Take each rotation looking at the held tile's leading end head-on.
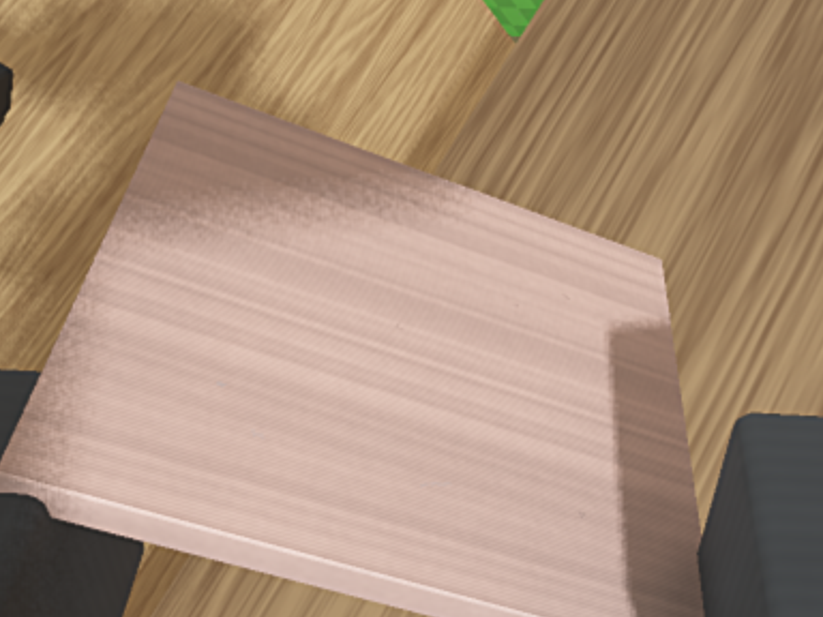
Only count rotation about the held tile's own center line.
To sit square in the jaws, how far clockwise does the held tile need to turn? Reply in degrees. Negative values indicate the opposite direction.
21.8
